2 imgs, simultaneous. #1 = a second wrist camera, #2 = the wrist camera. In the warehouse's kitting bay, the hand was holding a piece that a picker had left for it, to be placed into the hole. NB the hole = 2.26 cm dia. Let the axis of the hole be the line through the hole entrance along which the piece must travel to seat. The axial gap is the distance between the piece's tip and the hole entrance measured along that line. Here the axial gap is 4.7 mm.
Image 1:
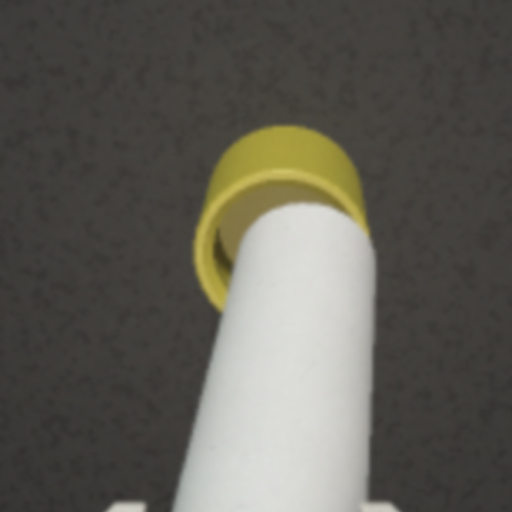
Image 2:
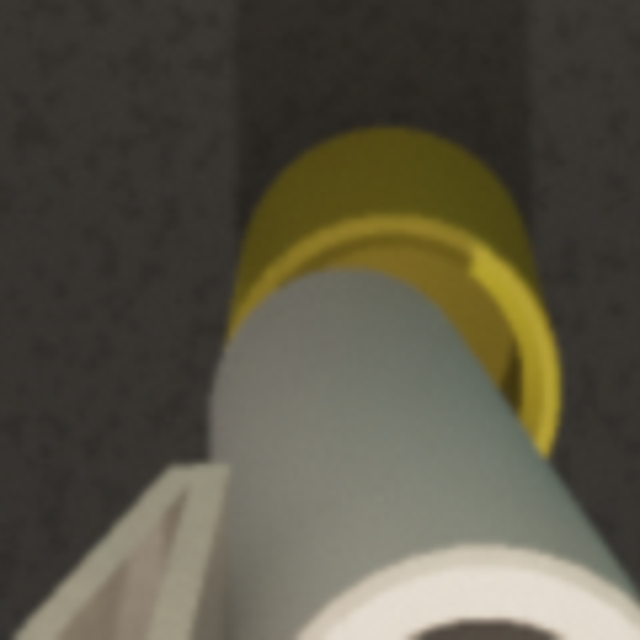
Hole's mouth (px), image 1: (282, 255)
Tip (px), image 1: (306, 265)
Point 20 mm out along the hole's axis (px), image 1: (280, 299)
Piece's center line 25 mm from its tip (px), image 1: (294, 348)
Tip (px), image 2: (344, 410)
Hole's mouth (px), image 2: (390, 391)
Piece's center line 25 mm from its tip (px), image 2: (366, 475)
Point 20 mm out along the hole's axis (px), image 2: (394, 483)
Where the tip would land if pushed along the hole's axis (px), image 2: (345, 390)
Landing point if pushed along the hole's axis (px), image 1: (306, 256)
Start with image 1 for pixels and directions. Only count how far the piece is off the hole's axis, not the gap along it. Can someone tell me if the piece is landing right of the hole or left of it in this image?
It's landing right of it.
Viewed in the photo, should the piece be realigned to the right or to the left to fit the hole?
Left
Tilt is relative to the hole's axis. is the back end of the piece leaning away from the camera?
yes
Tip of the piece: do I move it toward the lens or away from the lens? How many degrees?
Away from the lens, 9°
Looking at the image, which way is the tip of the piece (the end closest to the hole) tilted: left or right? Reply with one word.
right
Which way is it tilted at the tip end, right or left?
right
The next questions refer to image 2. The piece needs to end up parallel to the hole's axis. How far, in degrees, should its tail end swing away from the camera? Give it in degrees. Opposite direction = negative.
9
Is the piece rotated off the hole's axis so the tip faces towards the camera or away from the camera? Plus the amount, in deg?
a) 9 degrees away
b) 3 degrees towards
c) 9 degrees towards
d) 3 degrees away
a
